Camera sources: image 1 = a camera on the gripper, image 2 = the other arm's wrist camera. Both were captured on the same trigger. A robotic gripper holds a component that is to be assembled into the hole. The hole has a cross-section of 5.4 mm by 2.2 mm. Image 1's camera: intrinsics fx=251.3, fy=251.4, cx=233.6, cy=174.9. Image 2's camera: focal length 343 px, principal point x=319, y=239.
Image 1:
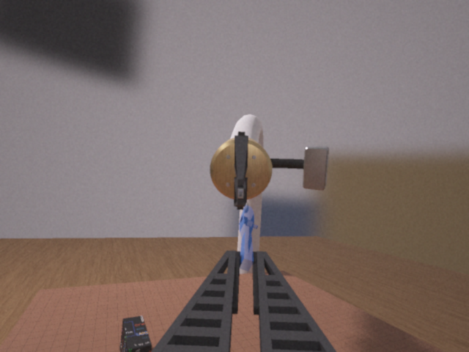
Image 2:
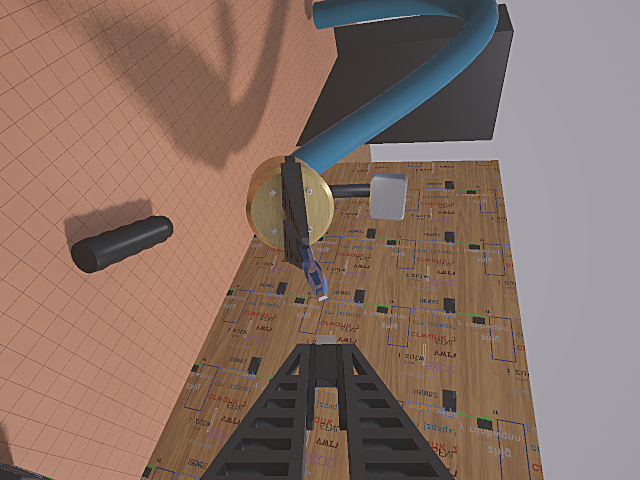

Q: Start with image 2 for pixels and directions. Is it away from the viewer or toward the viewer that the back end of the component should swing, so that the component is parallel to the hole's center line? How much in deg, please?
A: toward, 1 degree
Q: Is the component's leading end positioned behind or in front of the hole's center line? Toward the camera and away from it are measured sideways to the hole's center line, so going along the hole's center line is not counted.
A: in front
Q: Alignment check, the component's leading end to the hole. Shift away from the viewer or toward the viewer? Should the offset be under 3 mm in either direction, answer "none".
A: away
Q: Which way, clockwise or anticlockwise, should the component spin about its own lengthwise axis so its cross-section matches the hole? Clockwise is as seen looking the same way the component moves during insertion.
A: anticlockwise
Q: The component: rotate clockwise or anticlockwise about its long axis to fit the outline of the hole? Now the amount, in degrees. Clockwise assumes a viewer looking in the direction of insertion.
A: anticlockwise, 20 degrees
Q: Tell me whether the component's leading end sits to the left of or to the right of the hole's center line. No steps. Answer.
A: left
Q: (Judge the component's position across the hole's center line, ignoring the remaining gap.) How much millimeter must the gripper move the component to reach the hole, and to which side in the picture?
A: 1.5 mm to the right
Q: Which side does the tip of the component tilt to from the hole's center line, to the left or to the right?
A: right
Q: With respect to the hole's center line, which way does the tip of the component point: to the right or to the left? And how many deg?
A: right, 11 degrees
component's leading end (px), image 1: x=246, y=205
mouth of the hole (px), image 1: x=240, y=194
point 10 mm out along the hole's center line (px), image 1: x=240, y=197
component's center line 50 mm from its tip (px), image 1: x=246, y=249
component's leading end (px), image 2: x=322, y=298
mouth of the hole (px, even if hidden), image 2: x=326, y=338
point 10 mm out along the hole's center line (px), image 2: x=325, y=324
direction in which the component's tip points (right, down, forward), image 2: [0.17, 0.36, -0.92]
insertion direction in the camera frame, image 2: [-0.01, 0.38, -0.92]
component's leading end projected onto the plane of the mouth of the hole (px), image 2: x=322, y=329
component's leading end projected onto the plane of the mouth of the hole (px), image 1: x=246, y=195
